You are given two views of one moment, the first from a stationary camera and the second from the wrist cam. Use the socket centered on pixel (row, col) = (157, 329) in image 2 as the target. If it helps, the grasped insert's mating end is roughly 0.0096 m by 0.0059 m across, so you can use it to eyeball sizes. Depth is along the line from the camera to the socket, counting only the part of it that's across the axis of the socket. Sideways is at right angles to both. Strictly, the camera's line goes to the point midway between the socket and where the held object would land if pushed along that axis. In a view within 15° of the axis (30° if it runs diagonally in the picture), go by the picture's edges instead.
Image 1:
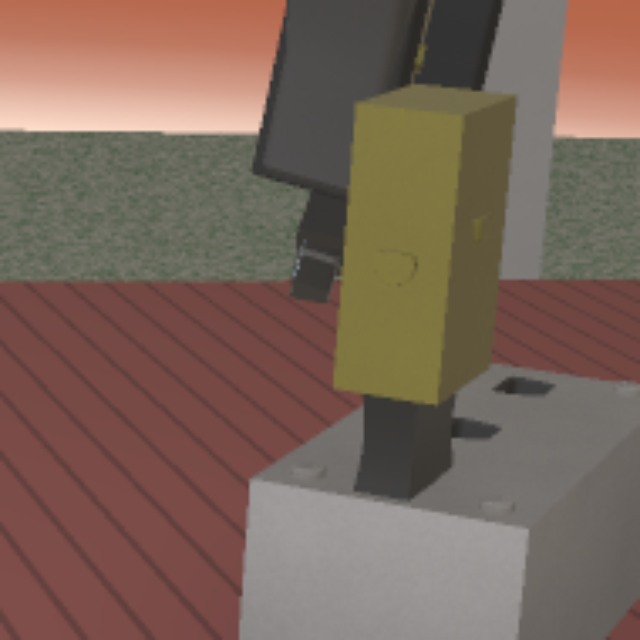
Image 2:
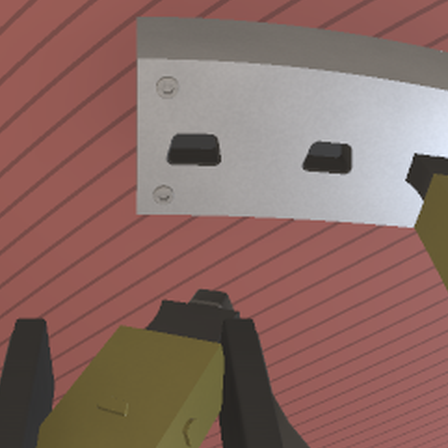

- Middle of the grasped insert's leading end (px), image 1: (309, 293)
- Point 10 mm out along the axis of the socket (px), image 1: (475, 357)
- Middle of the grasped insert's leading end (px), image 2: (214, 300)
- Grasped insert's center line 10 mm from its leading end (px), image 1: (326, 230)

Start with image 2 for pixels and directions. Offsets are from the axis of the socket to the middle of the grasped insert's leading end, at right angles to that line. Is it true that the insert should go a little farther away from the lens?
No

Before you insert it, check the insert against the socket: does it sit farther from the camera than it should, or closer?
Farther
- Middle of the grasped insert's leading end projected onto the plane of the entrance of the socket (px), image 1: (303, 362)
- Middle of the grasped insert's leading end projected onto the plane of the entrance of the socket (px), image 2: (210, 269)

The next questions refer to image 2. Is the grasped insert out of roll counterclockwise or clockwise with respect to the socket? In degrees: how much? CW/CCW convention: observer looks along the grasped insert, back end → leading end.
Counterclockwise, 17°

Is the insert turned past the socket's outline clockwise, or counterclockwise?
counterclockwise
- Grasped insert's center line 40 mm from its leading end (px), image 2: (123, 434)

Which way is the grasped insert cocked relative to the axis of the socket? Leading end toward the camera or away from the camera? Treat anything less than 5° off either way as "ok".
Away

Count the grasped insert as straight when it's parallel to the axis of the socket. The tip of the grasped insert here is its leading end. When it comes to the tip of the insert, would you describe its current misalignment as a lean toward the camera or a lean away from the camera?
Away
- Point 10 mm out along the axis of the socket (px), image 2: (343, 184)

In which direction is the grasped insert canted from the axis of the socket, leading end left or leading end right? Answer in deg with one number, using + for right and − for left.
27

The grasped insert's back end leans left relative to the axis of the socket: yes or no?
Yes
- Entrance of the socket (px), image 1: (469, 429)
